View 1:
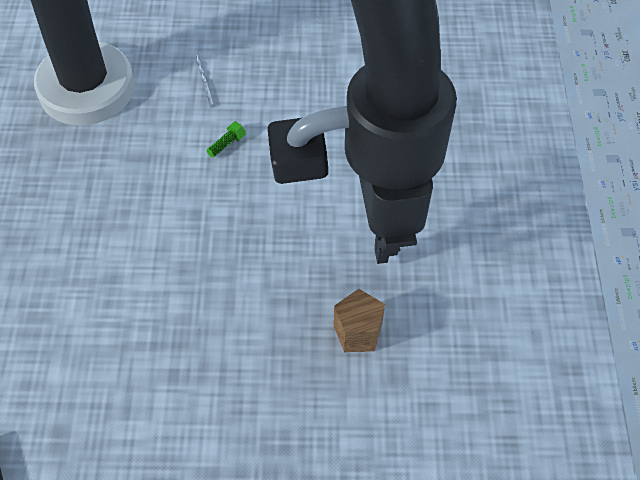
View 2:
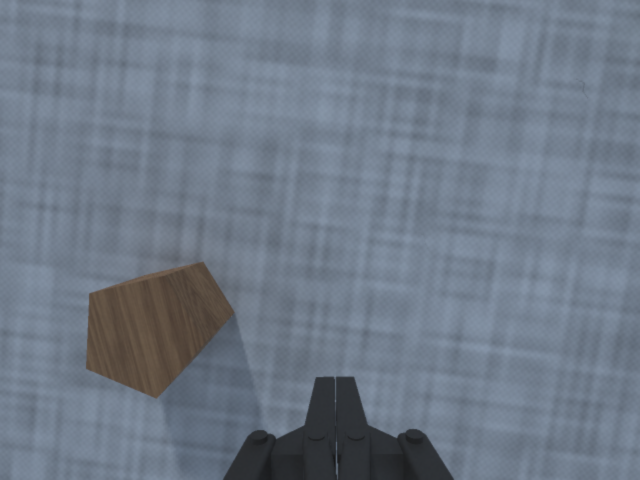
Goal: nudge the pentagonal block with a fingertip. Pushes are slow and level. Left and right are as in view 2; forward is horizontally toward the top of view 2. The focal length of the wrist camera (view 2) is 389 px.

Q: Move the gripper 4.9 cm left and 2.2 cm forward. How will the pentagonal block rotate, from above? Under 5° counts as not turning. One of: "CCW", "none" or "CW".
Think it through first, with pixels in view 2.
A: The push goes from (335, 388) to (202, 329).
In view 2, it goes mostly left.
The center of mass is at (165, 320). Projected to the push's height, it's at (171, 315).
The push's line passes through the center of mass.
Pushing left, through the center of mass, slides it with almost no turn.
Answer: none
